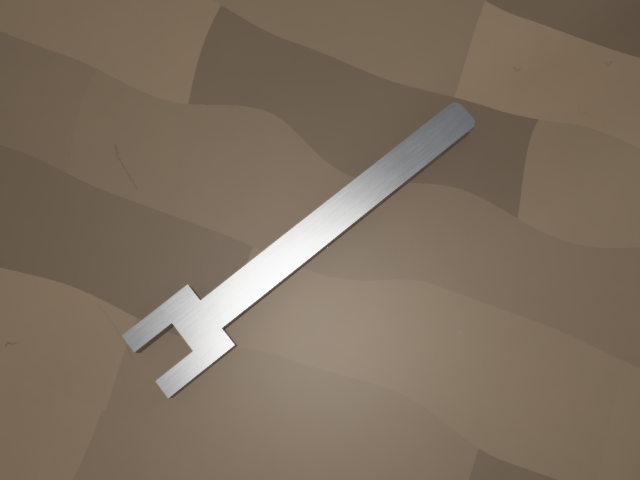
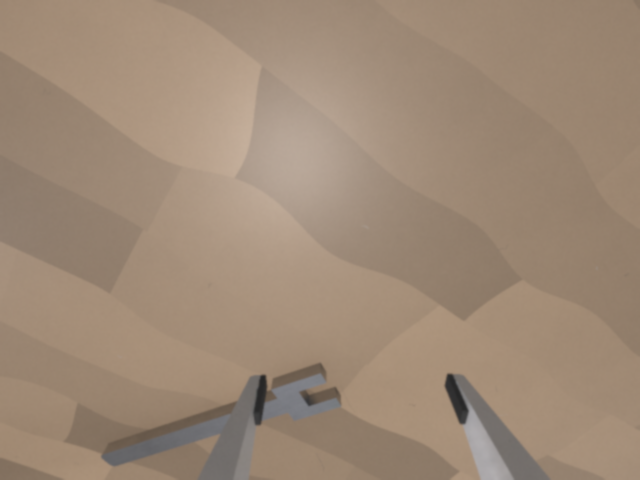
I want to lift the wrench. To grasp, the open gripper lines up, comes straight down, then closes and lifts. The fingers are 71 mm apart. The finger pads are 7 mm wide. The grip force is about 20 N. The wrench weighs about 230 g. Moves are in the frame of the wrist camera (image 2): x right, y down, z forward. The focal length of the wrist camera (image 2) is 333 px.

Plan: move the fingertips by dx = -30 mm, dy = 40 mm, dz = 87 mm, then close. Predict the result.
It's held firmly, and lifts cleanly.
